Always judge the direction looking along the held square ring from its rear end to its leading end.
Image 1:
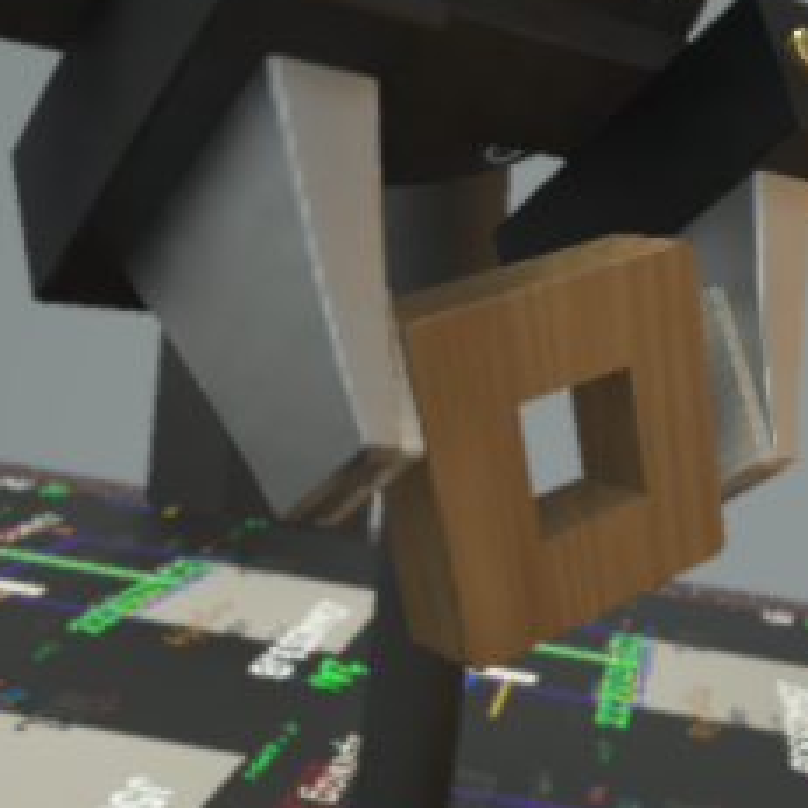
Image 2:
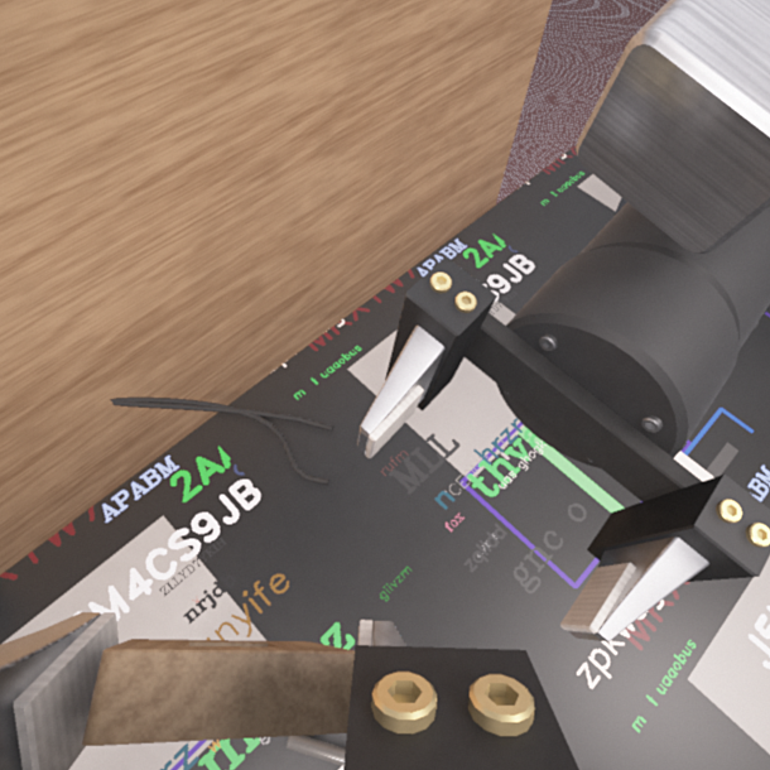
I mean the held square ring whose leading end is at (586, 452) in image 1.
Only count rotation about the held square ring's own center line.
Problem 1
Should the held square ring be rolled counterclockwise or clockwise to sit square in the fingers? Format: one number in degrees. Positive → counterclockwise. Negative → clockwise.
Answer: 20
